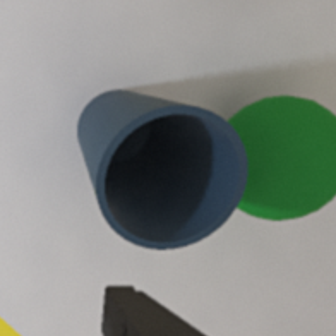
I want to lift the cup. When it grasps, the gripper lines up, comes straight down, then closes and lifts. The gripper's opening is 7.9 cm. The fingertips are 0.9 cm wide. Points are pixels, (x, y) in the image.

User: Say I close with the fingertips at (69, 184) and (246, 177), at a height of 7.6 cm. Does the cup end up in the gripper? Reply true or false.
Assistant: true
